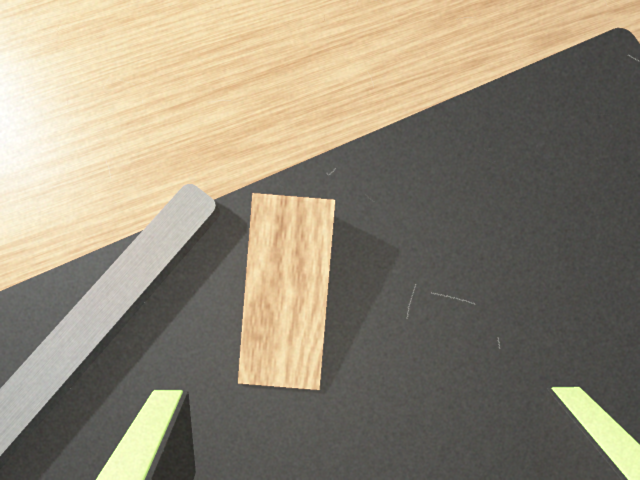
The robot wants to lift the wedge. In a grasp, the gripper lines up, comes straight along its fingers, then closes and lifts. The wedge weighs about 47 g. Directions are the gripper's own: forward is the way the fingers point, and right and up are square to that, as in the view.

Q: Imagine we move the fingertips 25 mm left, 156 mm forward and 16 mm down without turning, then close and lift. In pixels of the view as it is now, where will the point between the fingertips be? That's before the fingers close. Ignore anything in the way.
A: (290, 266)

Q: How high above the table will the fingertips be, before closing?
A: 12 mm

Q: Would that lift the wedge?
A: Yes.

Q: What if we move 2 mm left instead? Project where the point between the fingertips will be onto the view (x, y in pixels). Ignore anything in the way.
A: (360, 430)

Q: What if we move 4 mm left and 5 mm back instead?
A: (350, 444)
